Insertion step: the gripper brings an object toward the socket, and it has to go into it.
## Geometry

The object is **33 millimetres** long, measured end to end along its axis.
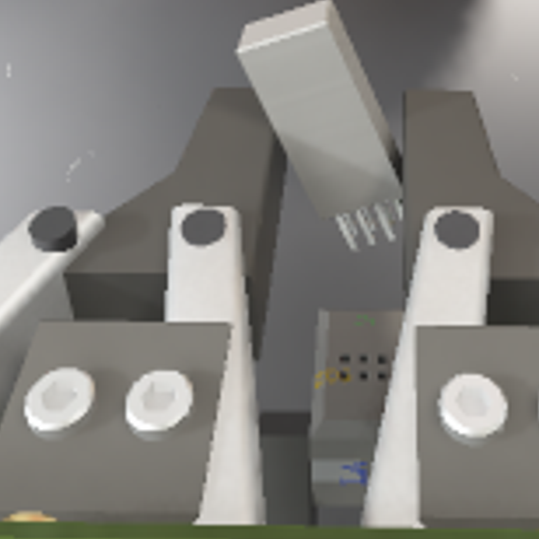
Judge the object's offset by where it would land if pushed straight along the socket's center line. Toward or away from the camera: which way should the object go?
Toward the camera
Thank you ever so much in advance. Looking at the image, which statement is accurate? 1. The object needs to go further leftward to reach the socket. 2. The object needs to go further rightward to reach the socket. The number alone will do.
1
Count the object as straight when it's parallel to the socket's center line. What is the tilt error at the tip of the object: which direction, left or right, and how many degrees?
Right, 21°
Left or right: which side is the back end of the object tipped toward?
Left
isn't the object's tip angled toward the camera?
yes
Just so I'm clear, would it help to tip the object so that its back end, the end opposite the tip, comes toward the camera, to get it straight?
Yes
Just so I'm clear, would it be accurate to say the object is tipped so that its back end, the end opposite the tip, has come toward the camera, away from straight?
No
